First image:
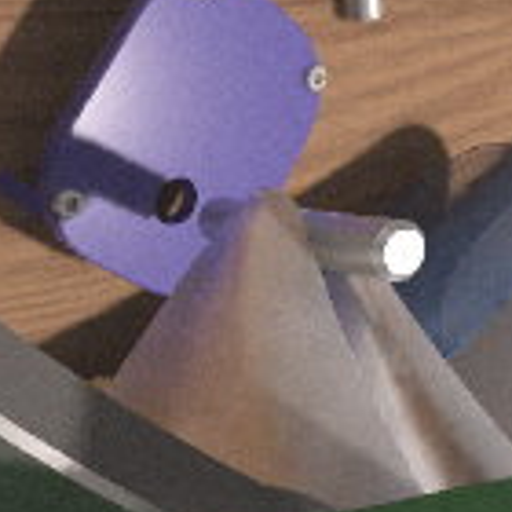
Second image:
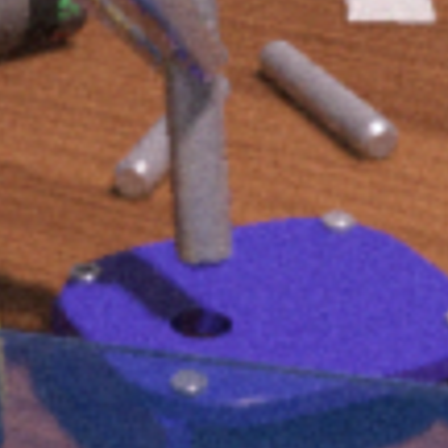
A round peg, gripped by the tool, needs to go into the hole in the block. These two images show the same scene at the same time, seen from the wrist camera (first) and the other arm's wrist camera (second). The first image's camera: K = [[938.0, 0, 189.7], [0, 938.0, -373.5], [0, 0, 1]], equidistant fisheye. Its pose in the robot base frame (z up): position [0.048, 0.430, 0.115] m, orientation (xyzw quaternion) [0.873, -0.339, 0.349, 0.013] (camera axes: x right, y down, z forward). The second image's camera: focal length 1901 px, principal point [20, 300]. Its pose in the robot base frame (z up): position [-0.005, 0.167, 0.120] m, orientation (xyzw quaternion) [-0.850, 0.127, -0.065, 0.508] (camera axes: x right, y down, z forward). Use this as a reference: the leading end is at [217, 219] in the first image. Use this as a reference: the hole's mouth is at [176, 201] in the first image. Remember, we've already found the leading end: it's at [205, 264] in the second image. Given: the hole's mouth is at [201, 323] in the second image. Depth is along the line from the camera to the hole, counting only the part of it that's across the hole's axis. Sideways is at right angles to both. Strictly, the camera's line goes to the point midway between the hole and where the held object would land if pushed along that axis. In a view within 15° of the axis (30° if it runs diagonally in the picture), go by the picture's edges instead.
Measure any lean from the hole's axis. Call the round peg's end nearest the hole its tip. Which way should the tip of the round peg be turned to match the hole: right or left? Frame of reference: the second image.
Left
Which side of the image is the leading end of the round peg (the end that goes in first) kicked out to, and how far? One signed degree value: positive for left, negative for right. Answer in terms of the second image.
-6°
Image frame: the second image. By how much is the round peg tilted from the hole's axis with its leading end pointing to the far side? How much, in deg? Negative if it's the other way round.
-16
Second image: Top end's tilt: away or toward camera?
away
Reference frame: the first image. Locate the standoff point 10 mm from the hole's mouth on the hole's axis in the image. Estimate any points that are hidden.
[224, 220]
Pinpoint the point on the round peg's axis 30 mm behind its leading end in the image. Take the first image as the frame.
[349, 243]
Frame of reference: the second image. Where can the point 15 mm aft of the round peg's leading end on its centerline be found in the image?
[195, 132]
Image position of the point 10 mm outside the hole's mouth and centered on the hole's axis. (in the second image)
[203, 246]
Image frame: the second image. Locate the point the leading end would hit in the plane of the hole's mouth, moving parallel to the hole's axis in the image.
[203, 326]
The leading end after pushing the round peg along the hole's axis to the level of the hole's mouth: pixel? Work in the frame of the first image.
[179, 204]
